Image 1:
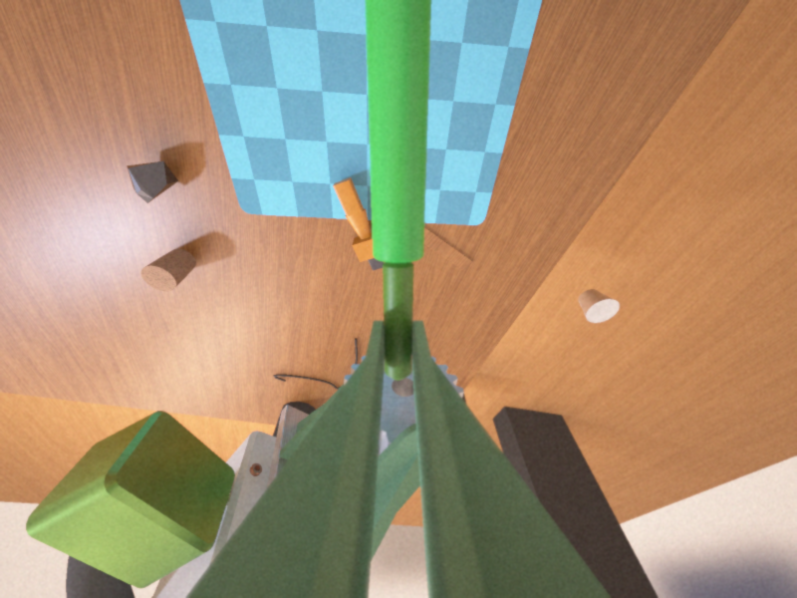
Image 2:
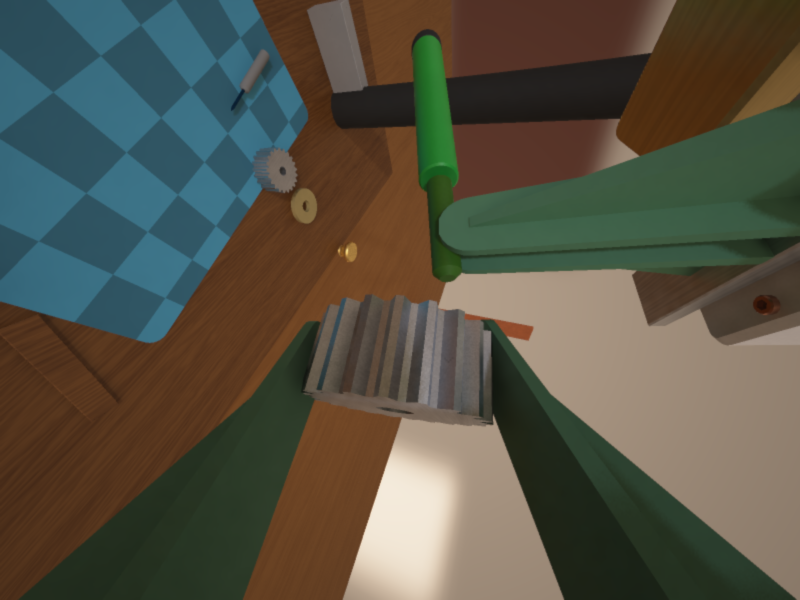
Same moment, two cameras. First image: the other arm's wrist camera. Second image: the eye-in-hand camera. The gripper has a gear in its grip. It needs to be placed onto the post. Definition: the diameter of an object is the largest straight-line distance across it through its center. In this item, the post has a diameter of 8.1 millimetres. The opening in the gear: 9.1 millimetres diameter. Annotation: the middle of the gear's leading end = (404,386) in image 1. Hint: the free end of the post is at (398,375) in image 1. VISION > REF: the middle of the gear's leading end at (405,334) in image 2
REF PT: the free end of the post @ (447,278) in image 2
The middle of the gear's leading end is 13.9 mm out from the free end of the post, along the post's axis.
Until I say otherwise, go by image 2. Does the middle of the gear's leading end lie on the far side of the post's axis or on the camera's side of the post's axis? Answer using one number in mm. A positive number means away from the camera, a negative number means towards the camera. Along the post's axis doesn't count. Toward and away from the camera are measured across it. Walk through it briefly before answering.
Image 2: leading end at (405,334), post at (447,278)
Image 1: leading end at (404,386), post at (398,375)
Let g be the gap along the axis, d the offset away from image 2's camera, and s the offset to the right in image 2
s ≈ -12.0 mm
In image 2 it looks 13.7 mm out along the axis: 0.89 g + 0.45 d + 0.04 s = 13.7
In image 1 it looks 2.1 mm across the axis (right is positive): 0.99 d + 0.15 s = 2.1
Solving: g = 13.9 mm, d = 3.9 mm
=> 3.9
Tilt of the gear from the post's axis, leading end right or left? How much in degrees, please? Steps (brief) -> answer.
Leading end at (405,334)
10 mm back along its center line: (400,372)
If it were straight, that would be at (406,372)
The difference has a component of 5.9 px left
At about 3.97 px/mm, that's 5.9 / 3.97 = 1.5 mm
Its tail end leans asin(1.5 / 10) = 9° that way, so its leading end points right
=> Right, 9 deg
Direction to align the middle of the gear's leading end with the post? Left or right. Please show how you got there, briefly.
Leading end at (405,334), post at (447,278)
Gap along the axis ≈ 13.9 mm
Pushed straight on, it lands at (404,287)
Its miss has a component of 43.3 px left
Scale that way ≈ 3.59 px/mm
Offset = 43.3 / 3.59 = 12.1 mm
=> Right
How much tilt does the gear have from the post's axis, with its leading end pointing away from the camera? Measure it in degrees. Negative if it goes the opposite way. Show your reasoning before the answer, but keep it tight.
If it were straight, the gear would be seen about 74° from end-on
It's seen about 70° from end-on
Its tail end leans 74 - 70 = 4° towards the camera, so its leading end points away from the camera
=> 4
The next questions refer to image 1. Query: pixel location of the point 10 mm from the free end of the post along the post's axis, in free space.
(398,402)
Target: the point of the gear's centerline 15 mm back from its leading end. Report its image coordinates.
(399,415)
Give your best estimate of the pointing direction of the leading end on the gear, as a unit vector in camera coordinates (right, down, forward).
[0.10, -0.89, -0.45]
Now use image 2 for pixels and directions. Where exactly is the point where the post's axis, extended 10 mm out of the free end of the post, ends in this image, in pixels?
(450,313)
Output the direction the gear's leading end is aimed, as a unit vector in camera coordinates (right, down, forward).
[0.15, -0.87, 0.47]
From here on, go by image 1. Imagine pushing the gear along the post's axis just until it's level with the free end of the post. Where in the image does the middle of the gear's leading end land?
(404,353)
